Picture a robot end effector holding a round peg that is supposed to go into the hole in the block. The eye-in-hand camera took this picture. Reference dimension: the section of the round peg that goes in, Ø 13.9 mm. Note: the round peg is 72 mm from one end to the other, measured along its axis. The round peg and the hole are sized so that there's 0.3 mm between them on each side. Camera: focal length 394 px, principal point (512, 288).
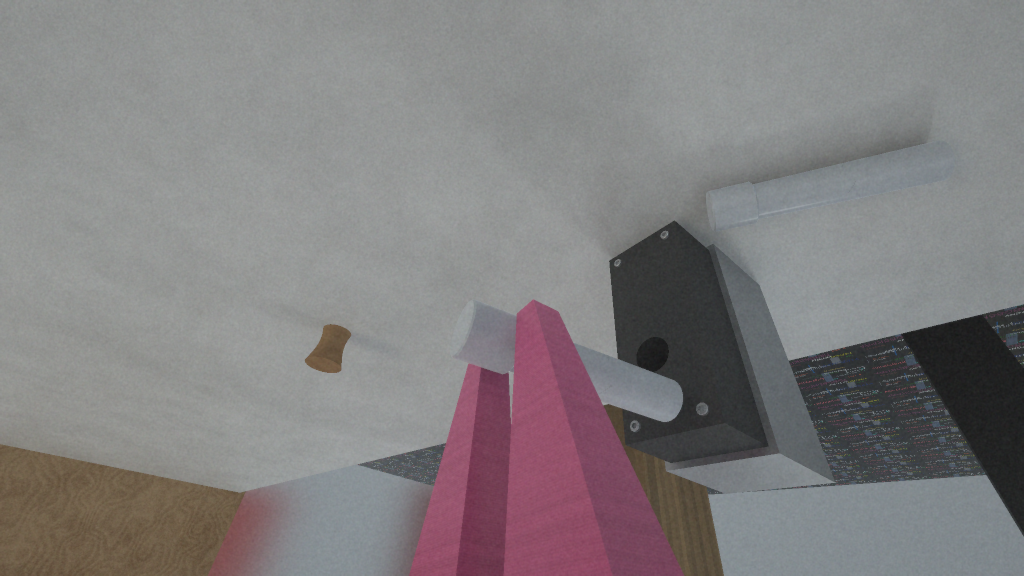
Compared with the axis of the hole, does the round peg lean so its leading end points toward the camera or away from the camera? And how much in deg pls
toward, 9°

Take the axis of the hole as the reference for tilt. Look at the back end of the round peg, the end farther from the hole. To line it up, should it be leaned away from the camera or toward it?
Toward it

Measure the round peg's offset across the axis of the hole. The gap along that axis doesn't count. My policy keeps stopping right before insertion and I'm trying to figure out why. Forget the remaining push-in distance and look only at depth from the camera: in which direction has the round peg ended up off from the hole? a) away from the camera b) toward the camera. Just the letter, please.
b

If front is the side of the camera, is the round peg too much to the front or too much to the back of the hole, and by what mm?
Too much to the front, 21.1 mm.

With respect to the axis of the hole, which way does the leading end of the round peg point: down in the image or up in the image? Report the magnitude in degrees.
up, 7°

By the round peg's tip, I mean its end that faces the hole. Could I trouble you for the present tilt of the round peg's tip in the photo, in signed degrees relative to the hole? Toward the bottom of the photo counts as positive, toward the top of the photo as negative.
-7°

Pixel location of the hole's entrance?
(651, 354)

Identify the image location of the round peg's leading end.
(666, 400)

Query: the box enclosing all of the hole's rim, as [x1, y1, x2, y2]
[636, 336, 668, 372]

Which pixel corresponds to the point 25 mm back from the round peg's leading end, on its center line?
(603, 378)

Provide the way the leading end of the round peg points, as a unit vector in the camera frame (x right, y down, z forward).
[0.88, 0.36, 0.31]

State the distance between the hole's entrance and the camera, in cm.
16.2 cm

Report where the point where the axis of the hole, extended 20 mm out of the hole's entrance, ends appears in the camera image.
(617, 334)

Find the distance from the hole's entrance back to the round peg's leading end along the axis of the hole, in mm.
8.1 mm

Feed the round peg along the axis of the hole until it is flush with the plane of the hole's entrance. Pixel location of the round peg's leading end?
(680, 407)

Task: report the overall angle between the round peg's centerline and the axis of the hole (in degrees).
11°
